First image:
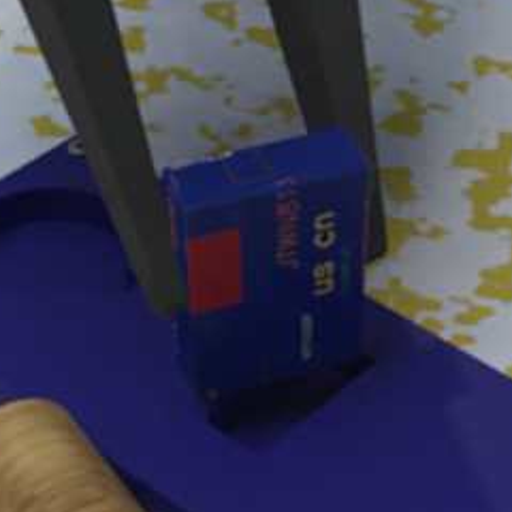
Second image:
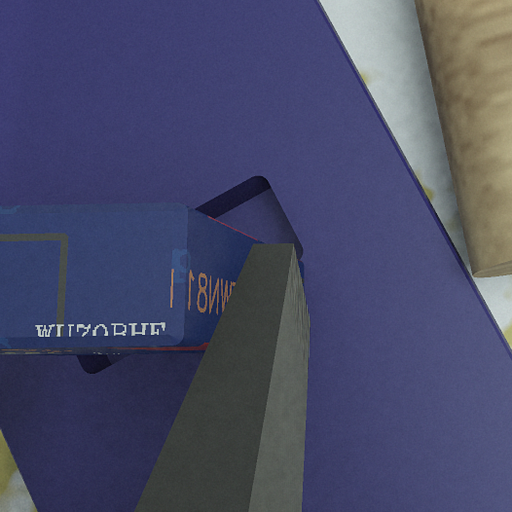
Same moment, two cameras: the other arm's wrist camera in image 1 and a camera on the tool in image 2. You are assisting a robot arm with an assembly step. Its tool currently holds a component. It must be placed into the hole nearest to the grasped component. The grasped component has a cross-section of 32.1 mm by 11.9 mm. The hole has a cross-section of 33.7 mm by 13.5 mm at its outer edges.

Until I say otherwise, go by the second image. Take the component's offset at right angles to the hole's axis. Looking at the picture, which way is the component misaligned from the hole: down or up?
Down
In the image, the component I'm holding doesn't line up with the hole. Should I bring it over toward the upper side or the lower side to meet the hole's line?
upper
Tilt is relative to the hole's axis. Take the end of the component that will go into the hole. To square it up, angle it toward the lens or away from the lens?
Toward the lens
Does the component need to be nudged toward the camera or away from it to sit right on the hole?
Away from it
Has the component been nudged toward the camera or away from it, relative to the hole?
Toward it
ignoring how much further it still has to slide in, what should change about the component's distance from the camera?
make it farther
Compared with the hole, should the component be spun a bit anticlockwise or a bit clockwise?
anticlockwise
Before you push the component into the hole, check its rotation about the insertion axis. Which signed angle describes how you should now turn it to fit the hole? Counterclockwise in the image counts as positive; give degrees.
+28°
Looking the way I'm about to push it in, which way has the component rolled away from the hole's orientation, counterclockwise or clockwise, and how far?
Clockwise, 28°.
